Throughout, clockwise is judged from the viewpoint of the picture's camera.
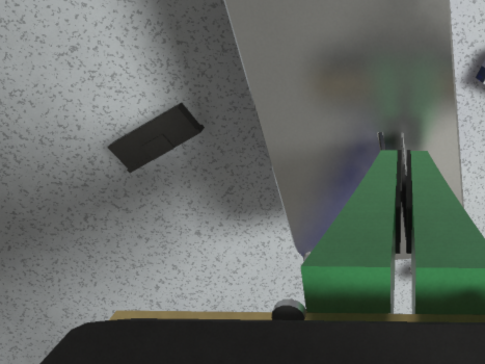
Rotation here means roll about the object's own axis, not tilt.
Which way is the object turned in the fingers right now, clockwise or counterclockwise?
Counterclockwise
